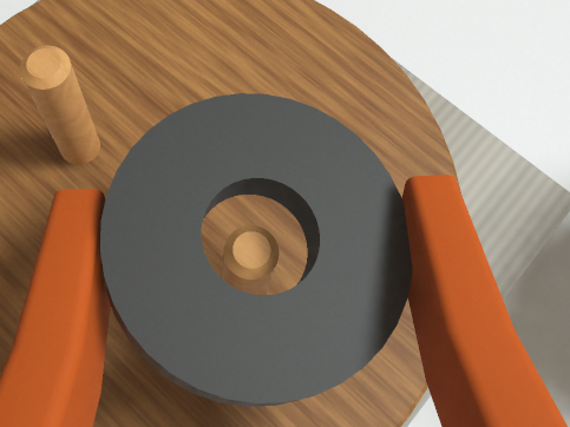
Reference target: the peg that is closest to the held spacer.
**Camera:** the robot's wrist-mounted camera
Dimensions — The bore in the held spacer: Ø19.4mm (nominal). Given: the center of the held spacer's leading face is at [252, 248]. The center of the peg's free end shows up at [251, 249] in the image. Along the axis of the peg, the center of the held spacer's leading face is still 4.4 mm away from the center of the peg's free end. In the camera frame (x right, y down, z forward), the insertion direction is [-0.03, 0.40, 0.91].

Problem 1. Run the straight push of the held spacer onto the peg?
No. Tilt the held spacer's tail end 7° left, pivoting on its leading end. Then guide it straight on.
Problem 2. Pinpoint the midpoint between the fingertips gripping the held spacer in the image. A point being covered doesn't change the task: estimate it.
[255, 214]
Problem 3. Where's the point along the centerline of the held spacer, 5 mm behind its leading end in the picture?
[257, 240]
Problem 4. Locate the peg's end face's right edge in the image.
[270, 250]
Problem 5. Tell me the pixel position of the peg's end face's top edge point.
[251, 231]
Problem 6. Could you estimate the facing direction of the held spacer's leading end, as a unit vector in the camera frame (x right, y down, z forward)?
[-0.15, 0.40, 0.90]
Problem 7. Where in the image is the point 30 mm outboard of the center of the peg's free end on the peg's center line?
[262, 194]
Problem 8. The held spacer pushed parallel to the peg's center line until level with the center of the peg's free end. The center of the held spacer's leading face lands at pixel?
[250, 254]
